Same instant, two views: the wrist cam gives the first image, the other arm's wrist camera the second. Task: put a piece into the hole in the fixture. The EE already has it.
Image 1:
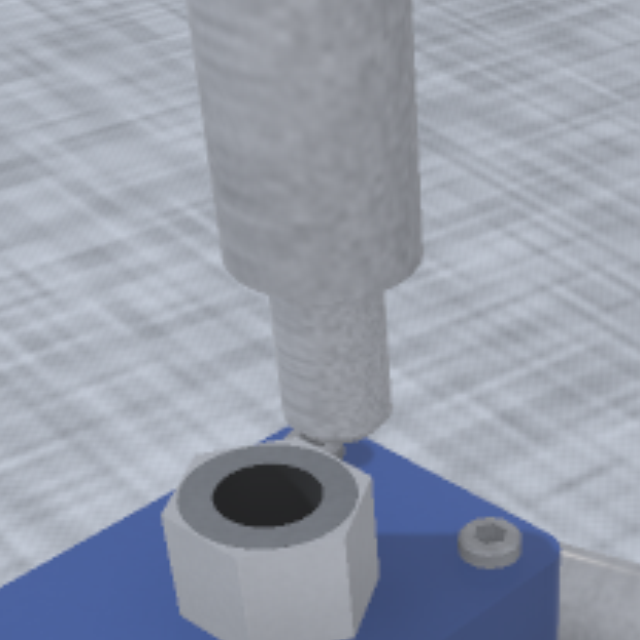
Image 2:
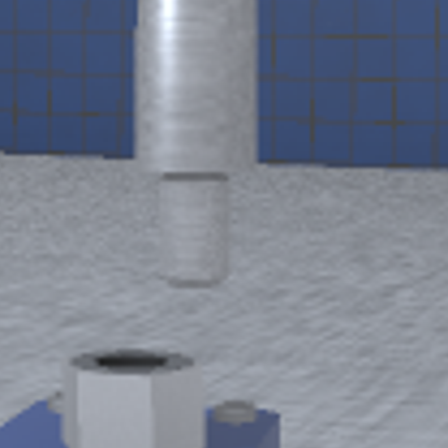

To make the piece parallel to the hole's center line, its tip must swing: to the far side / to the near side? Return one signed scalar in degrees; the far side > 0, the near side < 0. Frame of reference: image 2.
0
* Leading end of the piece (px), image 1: (338, 423)
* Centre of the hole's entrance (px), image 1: (268, 495)
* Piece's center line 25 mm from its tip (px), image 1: (308, 95)
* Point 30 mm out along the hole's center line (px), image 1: (220, 135)
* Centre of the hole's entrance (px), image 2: (131, 361)
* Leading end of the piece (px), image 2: (195, 285)
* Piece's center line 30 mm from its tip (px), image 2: (196, 32)
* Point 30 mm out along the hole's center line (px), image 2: (131, 110)
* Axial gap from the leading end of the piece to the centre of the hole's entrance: 9.3 mm
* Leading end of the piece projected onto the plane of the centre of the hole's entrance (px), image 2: (195, 362)
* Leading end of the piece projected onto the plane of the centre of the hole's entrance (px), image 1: (347, 522)
